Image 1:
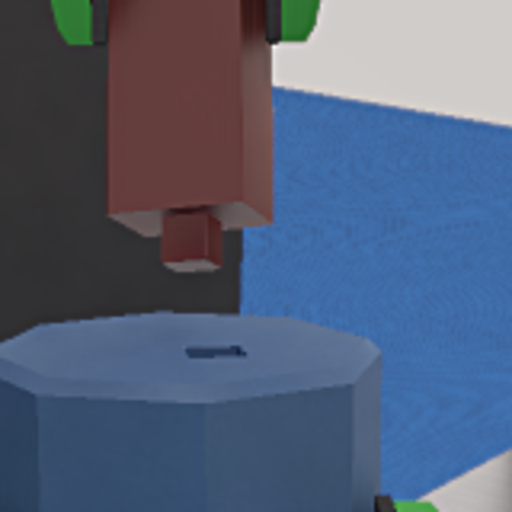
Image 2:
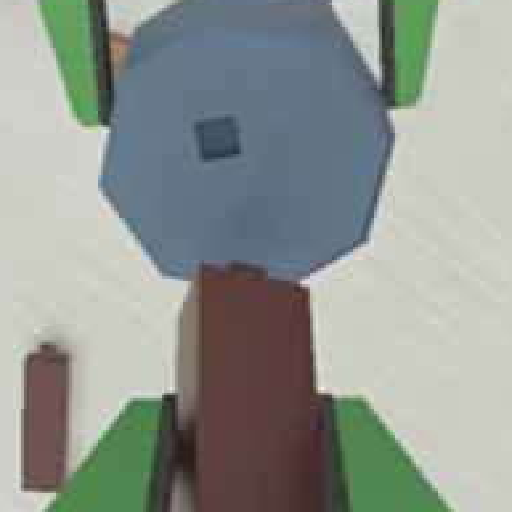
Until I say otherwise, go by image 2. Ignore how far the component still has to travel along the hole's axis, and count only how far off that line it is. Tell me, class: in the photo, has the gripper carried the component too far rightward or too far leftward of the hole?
It has carried it too far rightward.
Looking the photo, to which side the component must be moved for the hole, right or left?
Left
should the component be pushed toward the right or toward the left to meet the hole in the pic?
toward the left
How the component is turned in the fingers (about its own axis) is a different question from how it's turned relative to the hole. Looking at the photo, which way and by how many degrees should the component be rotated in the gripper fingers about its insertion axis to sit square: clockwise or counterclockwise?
counterclockwise, 18°
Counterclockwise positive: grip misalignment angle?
-18°
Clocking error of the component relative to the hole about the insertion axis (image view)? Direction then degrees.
CW 27 deg
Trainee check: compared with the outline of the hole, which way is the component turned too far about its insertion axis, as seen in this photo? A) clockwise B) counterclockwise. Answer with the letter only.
A
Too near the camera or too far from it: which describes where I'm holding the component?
Too far from it.
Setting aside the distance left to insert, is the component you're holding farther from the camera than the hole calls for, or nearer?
Farther
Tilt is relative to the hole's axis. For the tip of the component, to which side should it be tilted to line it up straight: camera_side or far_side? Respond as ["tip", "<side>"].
["tip", "far_side"]
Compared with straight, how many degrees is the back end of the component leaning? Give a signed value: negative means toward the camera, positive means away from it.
+21°
